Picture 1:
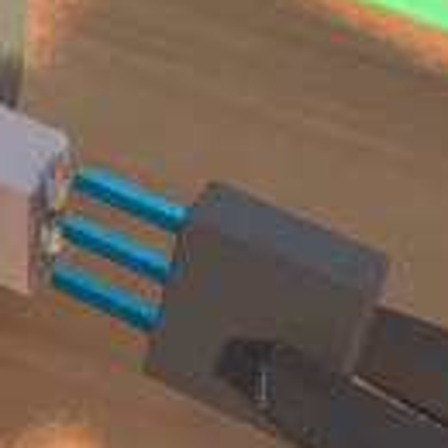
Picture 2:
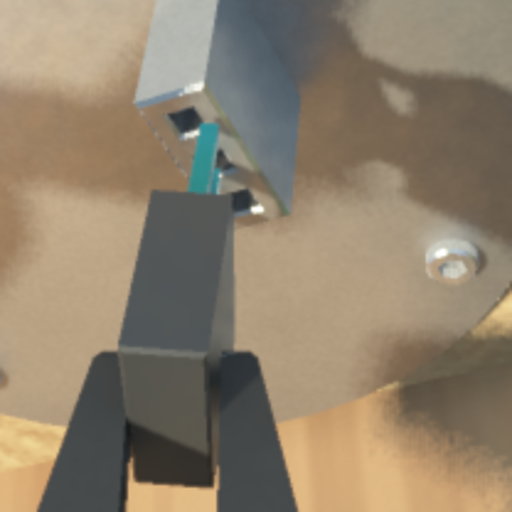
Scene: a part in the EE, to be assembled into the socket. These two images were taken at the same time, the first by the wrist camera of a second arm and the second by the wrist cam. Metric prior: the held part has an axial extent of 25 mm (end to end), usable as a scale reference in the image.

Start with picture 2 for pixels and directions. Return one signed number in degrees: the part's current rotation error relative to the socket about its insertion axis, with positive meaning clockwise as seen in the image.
25
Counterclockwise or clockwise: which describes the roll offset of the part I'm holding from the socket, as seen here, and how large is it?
Clockwise, 25°.
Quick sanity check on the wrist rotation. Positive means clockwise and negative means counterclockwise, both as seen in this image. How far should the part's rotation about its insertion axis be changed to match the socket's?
-25°
